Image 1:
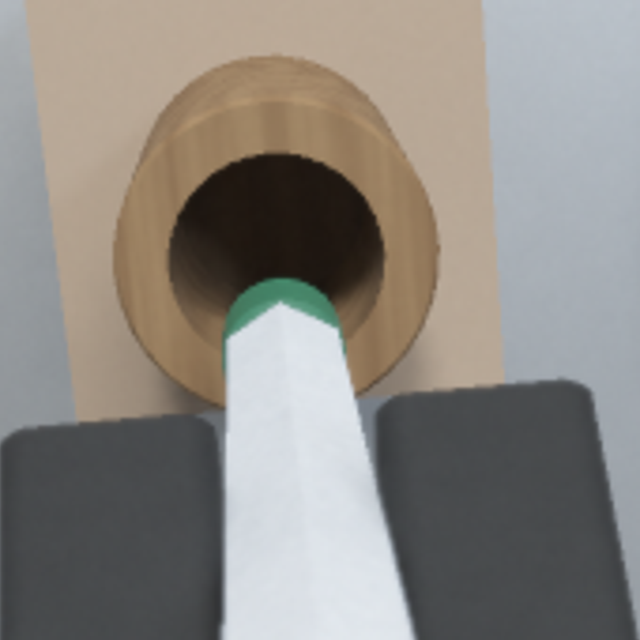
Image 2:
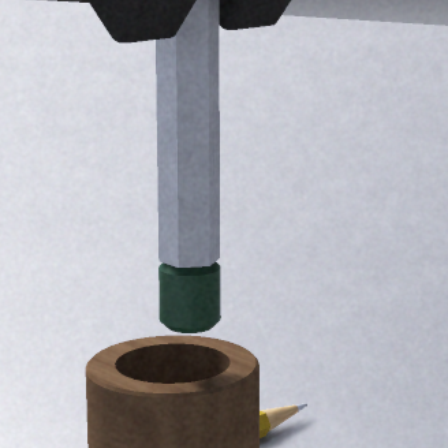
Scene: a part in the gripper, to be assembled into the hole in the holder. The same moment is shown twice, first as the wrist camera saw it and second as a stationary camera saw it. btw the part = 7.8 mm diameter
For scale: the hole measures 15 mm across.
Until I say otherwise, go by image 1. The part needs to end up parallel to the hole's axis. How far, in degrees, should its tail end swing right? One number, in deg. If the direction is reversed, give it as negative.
0
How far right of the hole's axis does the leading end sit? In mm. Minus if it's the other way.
+0.3
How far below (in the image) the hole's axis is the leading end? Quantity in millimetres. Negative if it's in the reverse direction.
+3.7
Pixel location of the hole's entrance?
(276, 261)
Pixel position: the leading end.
(281, 334)
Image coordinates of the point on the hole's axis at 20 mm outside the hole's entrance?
(281, 324)
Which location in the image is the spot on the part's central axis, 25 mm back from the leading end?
(292, 432)
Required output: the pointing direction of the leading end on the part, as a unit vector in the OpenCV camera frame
[-0.02, -0.29, 0.96]
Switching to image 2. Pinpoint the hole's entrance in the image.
(172, 362)
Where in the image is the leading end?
(190, 326)
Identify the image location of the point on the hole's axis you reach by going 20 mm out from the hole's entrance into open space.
(170, 215)
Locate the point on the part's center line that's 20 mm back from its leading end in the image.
(188, 174)
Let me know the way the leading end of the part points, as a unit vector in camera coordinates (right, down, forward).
[-0.03, 0.96, 0.27]
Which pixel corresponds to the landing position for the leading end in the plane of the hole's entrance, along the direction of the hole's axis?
(190, 370)
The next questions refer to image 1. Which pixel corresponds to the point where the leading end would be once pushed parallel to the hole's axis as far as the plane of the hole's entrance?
(280, 314)
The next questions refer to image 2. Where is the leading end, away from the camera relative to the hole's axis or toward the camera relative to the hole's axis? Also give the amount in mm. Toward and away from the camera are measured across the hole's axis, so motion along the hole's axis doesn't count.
2.9 mm toward
